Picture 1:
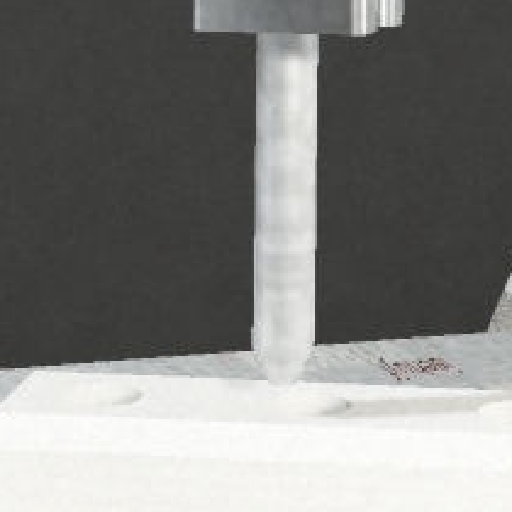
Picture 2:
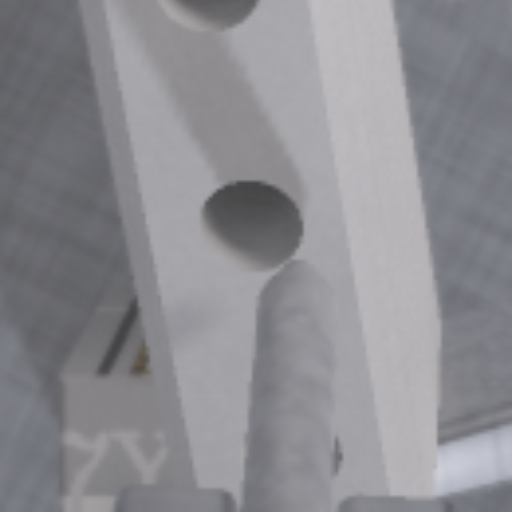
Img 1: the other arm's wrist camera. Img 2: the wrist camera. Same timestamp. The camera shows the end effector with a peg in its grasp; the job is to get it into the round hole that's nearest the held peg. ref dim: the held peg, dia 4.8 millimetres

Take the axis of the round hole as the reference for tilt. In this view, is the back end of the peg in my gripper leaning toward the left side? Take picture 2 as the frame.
No
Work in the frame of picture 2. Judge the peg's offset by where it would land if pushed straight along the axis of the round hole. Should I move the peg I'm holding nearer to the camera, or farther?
I should move it nearer.
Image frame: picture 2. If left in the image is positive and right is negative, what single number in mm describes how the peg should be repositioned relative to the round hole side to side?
+3 mm
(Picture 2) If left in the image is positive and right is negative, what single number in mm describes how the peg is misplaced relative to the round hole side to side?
-3 mm
